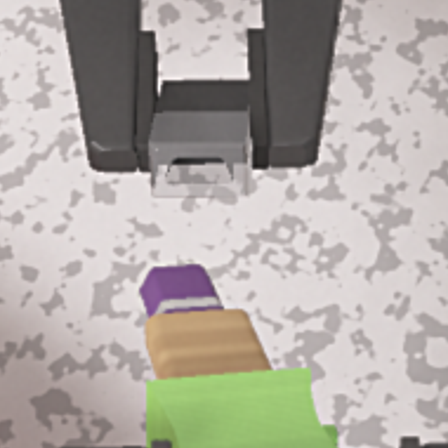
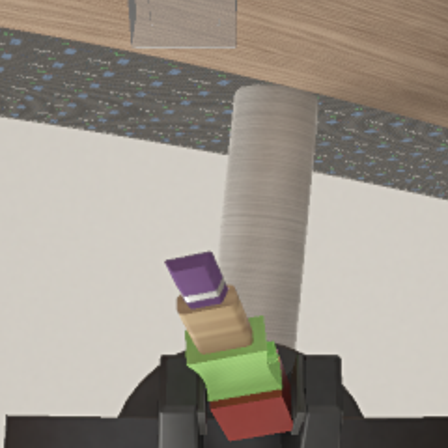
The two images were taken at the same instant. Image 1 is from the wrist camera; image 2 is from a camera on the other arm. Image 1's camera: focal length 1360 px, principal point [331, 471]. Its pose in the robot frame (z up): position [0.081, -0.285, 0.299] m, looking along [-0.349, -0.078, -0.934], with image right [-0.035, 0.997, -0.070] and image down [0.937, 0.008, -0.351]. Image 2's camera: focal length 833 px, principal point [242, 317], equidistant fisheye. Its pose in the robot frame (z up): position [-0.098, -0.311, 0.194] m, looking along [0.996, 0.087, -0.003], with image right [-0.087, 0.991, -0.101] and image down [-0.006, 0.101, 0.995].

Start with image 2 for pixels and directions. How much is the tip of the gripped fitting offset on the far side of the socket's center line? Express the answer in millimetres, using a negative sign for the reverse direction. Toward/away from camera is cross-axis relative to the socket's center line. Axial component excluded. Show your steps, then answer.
Image 2: leading end at [188, 262], socket at [184, 33]
Image 1: leading end at [176, 276], socket at [198, 171]
Let g be the gap along the axis, d the offset away from image 2's camera, and s the offset to the right in image 2
s ≈ -0.5 mm
In image 2 it looks 31.9 mm out along the axis: 0.82 g - 0.57 d = 31.9
In image 1 it looks 9.9 mm out along the axis: 0.37 g + 0.93 d - 0.1 s = 9.9
Solving: g = 36.2 mm, d = -3.8 mm
Final answer: -3.8

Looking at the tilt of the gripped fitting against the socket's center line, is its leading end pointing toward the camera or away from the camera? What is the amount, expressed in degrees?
3° toward

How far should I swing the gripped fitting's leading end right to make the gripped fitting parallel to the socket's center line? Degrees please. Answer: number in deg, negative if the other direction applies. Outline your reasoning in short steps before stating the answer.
Leading end at [188, 262]
50 mm back along its center line: [258, 410]
If it were straight, that would be at [195, 429]
The difference has a component of 63.9 px right
At about 5.23 px/mm, that's 63.9 / 5.23 = 12.2 mm
Its tail end leans asin(12.2 / 50) = 14° that way, so its leading end points left
Final answer: 14

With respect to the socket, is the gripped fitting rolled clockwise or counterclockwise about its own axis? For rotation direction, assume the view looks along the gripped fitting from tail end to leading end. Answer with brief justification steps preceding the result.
Across its leading end, its midline runs from [164, 267] to [212, 257]
Matched to the socket, that would run from [164, 265] to [212, 258]
So it's rolled about 4° clockwise
Final answer: Clockwise
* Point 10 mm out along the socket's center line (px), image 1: [194, 205]
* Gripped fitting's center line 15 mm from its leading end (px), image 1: [209, 360]
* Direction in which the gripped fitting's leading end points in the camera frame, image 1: [-0.27, -0.59, 0.76]
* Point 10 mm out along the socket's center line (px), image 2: [186, 100]
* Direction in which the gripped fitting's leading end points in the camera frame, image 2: [-0.22, -0.51, -0.83]
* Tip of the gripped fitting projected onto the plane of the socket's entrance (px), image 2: [180, 52]
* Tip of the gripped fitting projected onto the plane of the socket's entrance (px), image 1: [194, 140]
